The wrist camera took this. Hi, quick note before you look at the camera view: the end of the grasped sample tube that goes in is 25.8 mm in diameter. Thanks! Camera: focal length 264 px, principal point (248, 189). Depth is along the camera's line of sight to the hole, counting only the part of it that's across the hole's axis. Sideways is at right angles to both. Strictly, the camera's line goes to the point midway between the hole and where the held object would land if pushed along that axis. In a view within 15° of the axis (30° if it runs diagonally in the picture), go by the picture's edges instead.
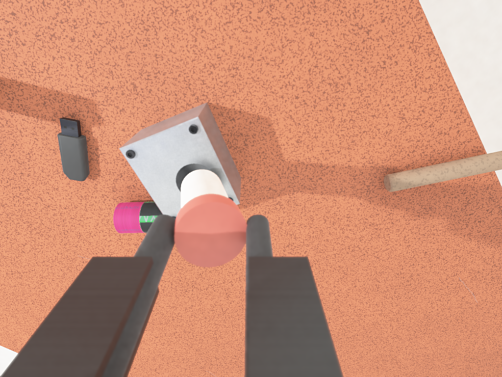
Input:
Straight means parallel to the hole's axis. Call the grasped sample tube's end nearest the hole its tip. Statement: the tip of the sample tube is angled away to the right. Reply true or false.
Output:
false
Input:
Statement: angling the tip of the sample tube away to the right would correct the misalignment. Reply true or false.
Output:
true
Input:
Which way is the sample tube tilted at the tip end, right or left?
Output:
Left
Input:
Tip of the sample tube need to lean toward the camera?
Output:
Yes
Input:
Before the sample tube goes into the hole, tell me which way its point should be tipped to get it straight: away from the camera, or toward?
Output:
Toward
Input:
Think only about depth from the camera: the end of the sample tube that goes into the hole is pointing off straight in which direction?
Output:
Away from the camera
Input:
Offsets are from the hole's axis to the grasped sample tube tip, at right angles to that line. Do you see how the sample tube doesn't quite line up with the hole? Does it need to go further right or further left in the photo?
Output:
It needs to go further left.
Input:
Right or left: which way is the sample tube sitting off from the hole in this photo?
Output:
right
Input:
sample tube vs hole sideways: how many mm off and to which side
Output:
5 mm, right
